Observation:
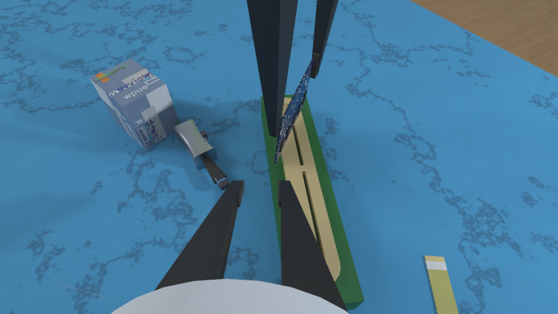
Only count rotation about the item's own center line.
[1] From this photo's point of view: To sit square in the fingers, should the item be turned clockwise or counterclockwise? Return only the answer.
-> Clockwise
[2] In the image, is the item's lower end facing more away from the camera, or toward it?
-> Away
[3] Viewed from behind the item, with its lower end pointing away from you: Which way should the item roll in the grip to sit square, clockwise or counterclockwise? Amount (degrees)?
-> 5° clockwise
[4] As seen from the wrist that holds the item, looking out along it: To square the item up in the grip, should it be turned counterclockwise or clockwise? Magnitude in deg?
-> 5° clockwise
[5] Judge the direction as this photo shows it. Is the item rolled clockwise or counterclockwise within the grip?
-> Counterclockwise
